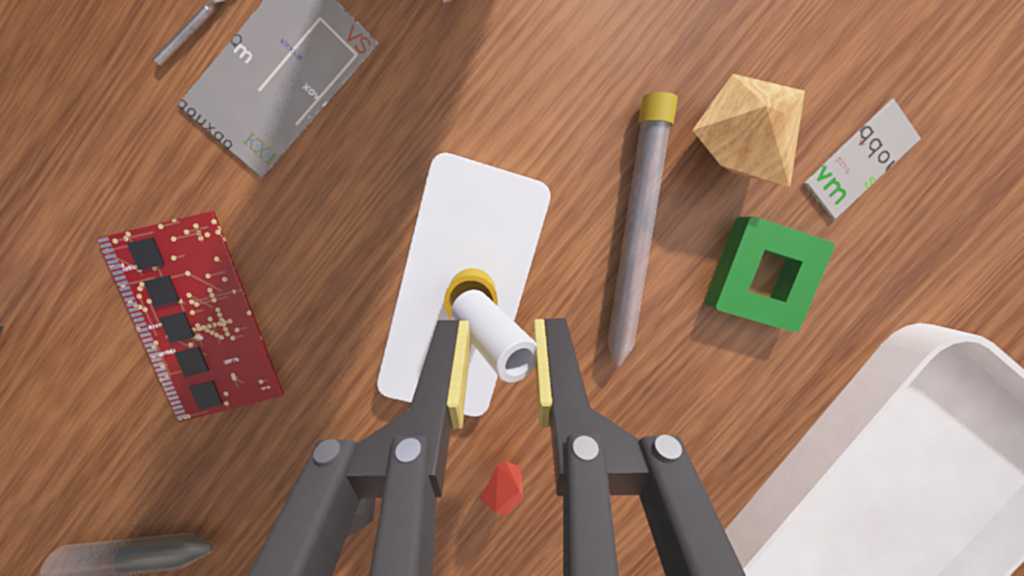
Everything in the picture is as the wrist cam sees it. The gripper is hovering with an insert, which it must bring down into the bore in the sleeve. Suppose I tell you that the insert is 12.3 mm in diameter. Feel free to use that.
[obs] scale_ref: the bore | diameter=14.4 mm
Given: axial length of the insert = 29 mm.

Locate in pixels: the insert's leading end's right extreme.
(488, 304)
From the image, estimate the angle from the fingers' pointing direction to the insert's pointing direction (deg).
31.3°
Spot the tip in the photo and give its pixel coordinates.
(470, 308)
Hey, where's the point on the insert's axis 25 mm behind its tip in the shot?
(510, 352)
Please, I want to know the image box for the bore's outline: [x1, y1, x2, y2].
[448, 280, 492, 323]
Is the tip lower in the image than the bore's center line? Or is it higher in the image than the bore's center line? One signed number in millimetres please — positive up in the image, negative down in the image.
0
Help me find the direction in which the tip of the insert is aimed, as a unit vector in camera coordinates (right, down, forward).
[-0.49, -0.40, 0.77]
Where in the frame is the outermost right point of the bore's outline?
(493, 301)
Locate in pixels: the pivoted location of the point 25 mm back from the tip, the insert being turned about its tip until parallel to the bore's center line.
(466, 333)
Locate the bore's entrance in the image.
(470, 302)
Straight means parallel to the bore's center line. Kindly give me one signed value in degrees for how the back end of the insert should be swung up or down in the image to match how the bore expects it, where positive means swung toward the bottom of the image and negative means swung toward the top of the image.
-14.8°
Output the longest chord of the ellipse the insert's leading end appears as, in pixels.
41 px
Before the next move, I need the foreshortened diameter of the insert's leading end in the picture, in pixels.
32 px
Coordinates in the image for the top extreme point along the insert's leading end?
(472, 290)
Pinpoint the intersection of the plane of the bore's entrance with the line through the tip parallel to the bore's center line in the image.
(471, 303)
